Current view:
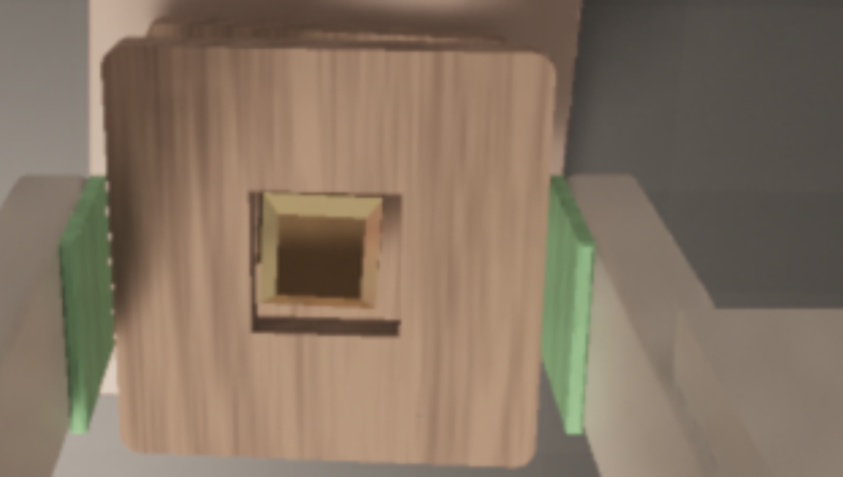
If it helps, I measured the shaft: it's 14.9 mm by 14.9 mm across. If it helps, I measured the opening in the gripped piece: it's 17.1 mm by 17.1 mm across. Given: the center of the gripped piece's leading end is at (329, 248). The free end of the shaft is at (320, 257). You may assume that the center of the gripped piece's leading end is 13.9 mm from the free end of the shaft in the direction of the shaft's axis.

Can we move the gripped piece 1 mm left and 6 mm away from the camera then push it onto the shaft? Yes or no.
No. Swing the gripped piece's tail end 5° right, pivoting on its leading end. Twist it 3° clockwise, as seen from its tail end. Then make that move, and guide it straight on.

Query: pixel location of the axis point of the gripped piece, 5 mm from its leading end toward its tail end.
(325, 263)

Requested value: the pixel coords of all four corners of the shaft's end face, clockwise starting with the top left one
(278, 213), (366, 218), (361, 299), (275, 295)

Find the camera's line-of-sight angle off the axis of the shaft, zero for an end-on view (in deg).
20°

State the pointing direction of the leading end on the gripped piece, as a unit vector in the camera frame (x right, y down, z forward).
[0.08, -0.35, 0.93]

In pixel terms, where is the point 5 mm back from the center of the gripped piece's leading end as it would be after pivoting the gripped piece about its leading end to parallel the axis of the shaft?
(329, 264)

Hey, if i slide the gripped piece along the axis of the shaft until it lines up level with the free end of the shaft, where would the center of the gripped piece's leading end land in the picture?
(329, 210)
